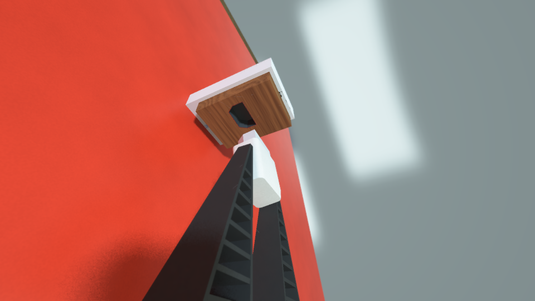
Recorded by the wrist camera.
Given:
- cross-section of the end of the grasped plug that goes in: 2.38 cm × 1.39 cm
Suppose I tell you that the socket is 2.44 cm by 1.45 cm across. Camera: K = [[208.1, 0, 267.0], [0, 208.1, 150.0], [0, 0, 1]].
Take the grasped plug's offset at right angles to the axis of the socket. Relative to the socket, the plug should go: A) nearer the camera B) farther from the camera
B

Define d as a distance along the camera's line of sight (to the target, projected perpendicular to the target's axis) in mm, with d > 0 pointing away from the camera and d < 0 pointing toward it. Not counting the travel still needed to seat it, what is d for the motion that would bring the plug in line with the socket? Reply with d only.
6.5

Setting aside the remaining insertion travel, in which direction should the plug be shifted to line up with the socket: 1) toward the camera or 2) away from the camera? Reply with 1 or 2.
2

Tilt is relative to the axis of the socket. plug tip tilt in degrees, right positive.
-7.0

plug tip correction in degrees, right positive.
7.0

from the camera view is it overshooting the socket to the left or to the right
to the right

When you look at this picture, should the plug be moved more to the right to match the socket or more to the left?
left

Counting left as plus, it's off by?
-10.1 mm
